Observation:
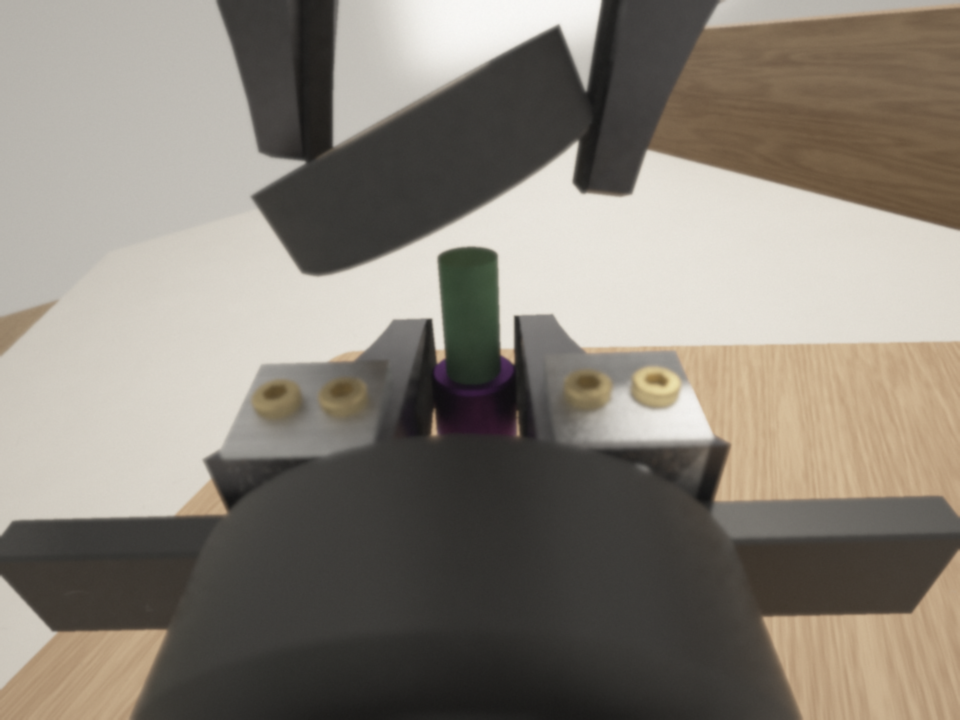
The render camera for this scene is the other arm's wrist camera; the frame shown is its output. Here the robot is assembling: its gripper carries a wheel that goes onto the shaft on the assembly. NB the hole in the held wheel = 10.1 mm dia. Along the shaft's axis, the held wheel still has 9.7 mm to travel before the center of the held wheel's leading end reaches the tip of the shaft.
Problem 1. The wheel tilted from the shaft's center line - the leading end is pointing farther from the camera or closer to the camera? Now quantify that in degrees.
Closer, 4°
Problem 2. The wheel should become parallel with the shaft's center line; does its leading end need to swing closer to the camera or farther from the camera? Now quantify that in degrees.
Farther, 4°
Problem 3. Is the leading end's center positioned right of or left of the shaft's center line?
Left
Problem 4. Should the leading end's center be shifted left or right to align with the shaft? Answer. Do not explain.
Right
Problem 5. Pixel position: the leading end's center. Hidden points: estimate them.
(443, 192)
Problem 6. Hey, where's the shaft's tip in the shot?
(467, 256)
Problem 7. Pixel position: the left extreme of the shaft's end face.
(436, 258)
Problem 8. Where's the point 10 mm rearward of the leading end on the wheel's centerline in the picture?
(410, 128)
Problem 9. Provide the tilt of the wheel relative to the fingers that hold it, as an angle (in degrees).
33°
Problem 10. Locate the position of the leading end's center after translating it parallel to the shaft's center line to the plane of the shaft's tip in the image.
(447, 254)
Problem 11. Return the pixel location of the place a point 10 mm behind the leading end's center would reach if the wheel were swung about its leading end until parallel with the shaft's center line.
(438, 120)
